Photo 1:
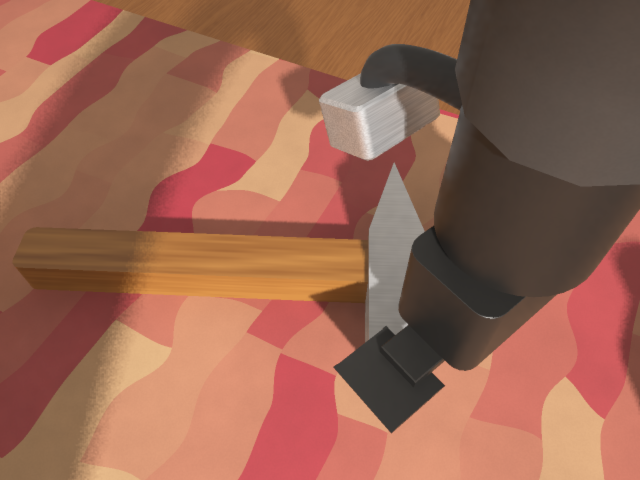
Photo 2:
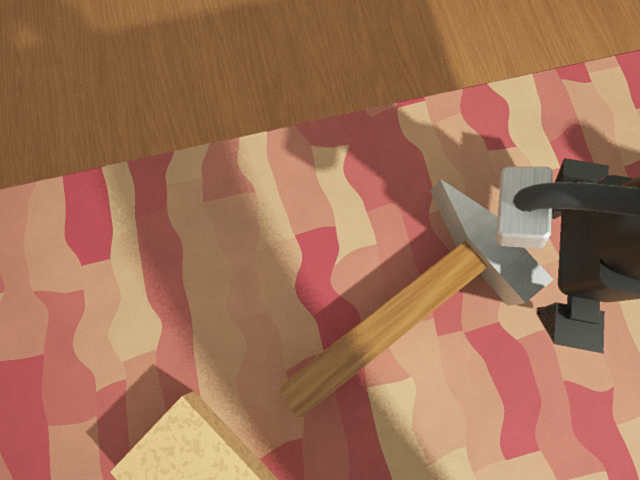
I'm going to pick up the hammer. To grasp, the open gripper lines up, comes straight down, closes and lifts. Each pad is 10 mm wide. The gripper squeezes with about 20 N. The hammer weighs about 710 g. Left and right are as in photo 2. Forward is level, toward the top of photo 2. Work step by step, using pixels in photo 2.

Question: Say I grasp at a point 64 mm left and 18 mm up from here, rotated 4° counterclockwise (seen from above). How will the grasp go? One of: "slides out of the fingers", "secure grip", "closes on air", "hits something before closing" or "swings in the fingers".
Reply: Open fingertips: (476, 307) and (480, 212)
Their height above the table: 27 mm
Way in: a finger hits the hammer at (487, 210).
Answer: hits something before closing
